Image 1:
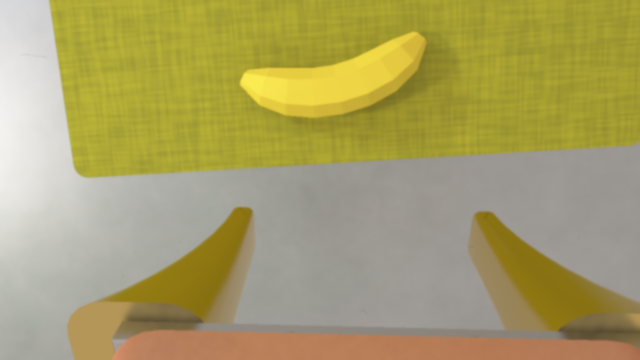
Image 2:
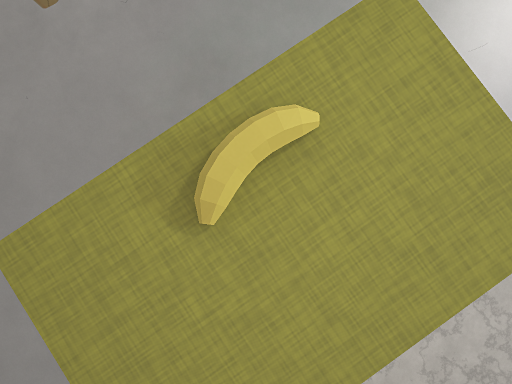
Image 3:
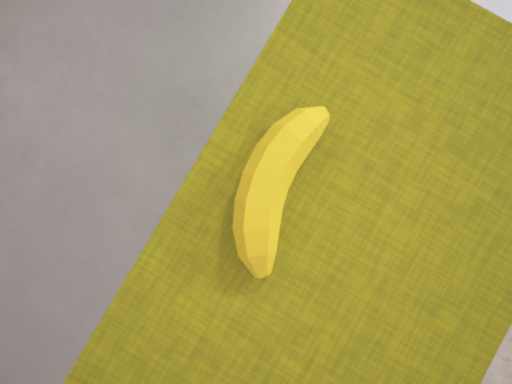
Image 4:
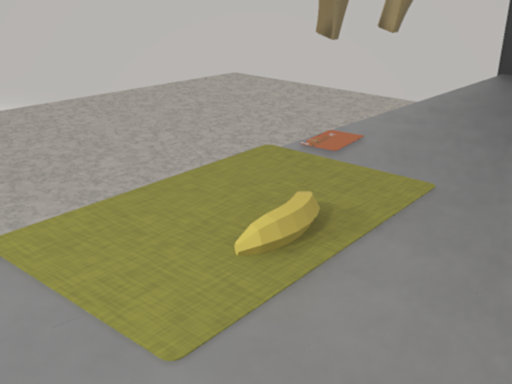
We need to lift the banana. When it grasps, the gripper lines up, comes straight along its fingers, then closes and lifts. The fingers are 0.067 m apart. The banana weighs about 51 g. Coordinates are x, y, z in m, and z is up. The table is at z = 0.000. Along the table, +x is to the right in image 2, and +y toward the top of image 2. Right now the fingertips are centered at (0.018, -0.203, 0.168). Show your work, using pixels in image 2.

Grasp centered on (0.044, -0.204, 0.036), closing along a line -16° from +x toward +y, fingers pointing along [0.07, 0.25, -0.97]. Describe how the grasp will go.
Open fingertips: (188, 75) and (285, 100)
Their height above the table: 0.036 m
Way in: clear.
Between the pads: nothing. They close 0.010 m short of it.
Answer: The fingers miss it, and close on air.
